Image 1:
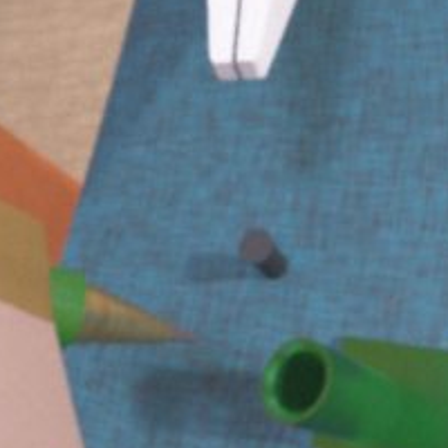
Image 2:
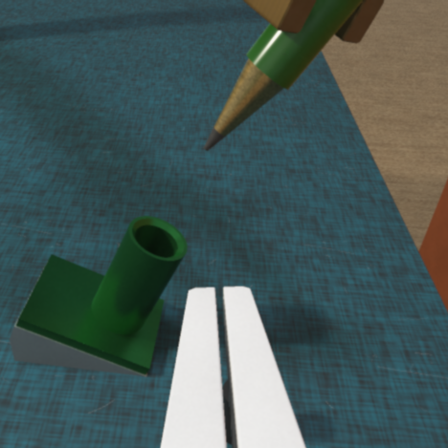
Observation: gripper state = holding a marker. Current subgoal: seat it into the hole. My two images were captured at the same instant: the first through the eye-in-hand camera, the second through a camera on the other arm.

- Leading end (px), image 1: [194, 338]
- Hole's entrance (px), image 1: [295, 379]
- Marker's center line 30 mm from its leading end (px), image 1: [88, 314]
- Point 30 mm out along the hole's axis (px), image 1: [233, 354]
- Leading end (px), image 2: [205, 149]
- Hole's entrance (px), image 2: [158, 237]
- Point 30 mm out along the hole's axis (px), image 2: [187, 182]
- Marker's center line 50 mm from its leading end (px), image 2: [298, 33]
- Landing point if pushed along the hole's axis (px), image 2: [158, 237]
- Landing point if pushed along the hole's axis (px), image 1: [295, 379]
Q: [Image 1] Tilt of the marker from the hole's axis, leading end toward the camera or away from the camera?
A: Toward
